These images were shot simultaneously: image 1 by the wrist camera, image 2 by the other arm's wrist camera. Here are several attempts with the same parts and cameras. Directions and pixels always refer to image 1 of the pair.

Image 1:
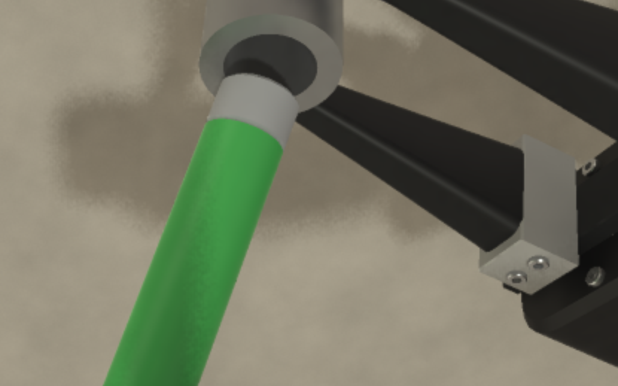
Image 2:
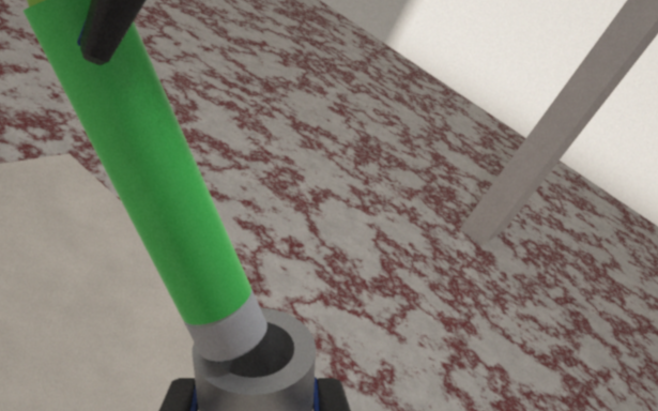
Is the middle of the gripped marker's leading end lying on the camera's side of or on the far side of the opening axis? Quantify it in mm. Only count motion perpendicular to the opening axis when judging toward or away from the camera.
Far side, 4.4 mm

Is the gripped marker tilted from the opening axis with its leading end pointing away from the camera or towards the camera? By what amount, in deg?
Towards, 15 degrees

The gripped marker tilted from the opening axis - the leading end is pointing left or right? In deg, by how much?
Right, 15 degrees
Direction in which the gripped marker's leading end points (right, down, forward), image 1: [0.35, -0.91, 0.23]

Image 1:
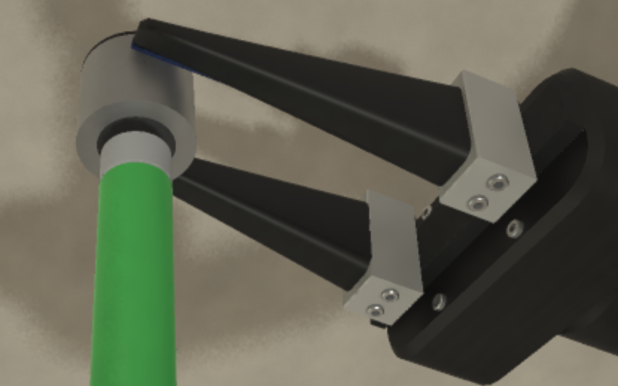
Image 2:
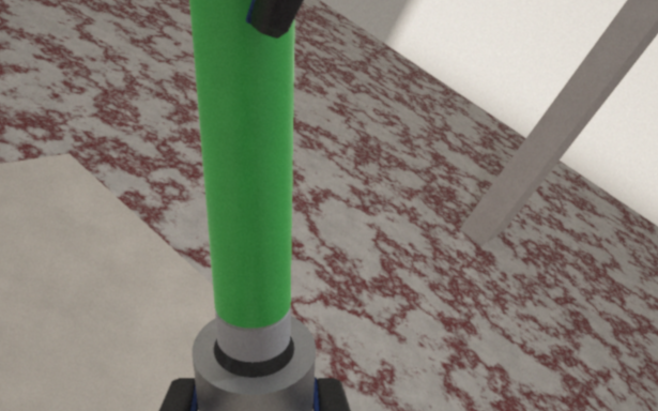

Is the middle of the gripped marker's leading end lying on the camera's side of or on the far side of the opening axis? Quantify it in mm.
0.0 mm

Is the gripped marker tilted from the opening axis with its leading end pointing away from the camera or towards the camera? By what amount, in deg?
0 degrees

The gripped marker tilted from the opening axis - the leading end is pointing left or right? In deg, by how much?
0 degrees
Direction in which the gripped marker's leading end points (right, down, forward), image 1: [-0.01, -0.78, 0.63]

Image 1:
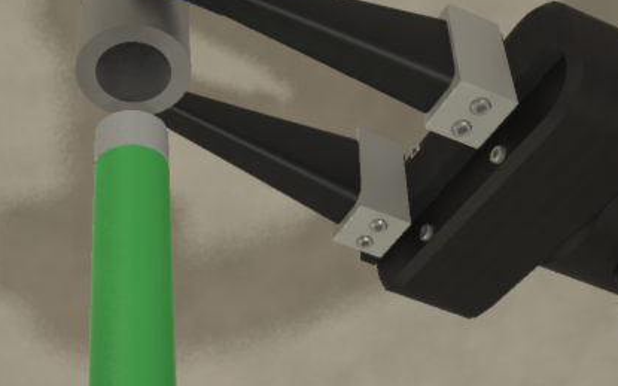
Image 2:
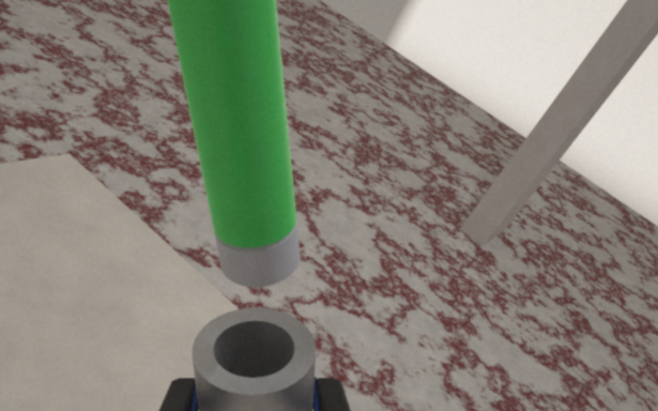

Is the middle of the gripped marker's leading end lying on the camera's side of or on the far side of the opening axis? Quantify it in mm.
Camera's side, 2.3 mm

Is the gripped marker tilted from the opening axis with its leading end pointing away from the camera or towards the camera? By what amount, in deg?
Towards, 6 degrees

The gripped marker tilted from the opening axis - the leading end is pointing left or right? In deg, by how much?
Left, 1 degree
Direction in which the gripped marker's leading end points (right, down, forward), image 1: [-0.02, -0.84, 0.54]

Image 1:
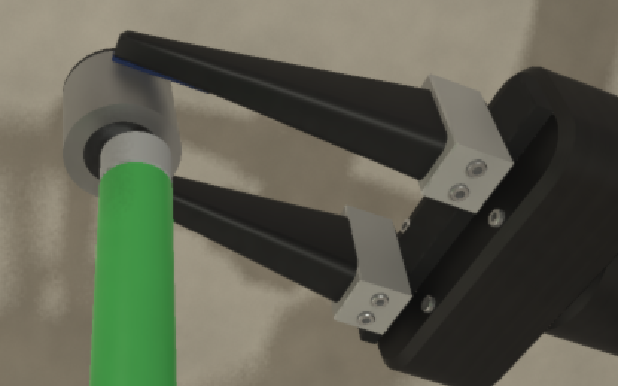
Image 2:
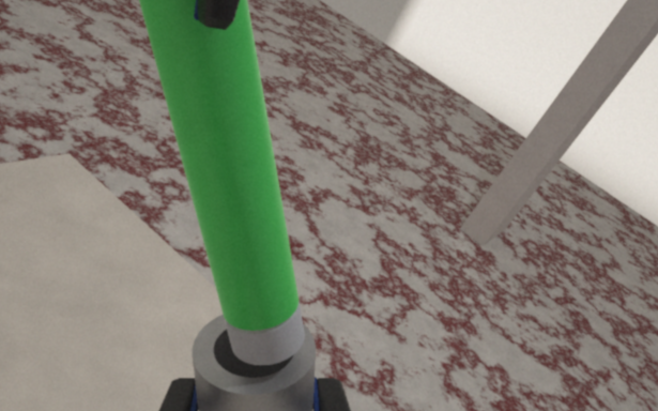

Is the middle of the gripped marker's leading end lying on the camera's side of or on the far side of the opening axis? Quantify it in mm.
Camera's side, 2.5 mm

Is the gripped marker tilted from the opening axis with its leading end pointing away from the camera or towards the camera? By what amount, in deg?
Towards, 7 degrees

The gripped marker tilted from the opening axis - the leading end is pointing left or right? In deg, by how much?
Right, 5 degrees
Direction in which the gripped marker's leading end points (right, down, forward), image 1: [-0.01, -0.78, 0.63]

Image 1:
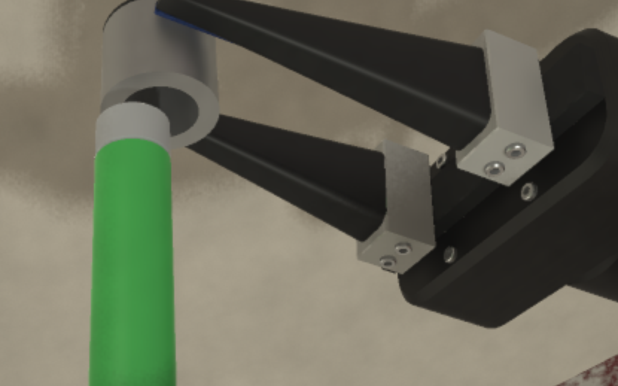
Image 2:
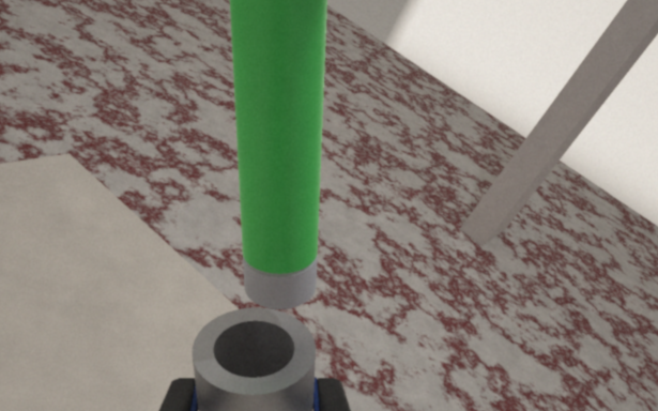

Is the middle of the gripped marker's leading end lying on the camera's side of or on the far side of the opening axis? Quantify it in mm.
Camera's side, 9.2 mm

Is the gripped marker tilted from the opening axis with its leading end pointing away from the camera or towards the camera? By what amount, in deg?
0 degrees

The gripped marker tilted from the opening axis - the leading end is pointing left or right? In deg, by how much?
0 degrees
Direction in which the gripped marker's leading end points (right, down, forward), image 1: [-0.02, -0.86, 0.50]
